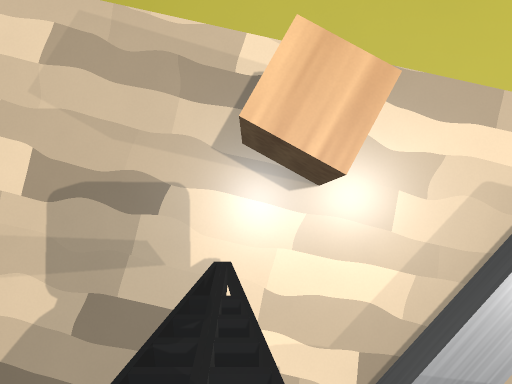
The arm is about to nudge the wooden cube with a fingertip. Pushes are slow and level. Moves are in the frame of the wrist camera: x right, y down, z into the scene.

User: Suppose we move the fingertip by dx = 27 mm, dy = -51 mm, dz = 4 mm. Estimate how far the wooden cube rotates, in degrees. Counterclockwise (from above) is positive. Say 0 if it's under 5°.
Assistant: 0

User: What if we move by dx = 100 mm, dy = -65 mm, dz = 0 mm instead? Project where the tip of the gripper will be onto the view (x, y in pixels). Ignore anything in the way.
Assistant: (498, 93)
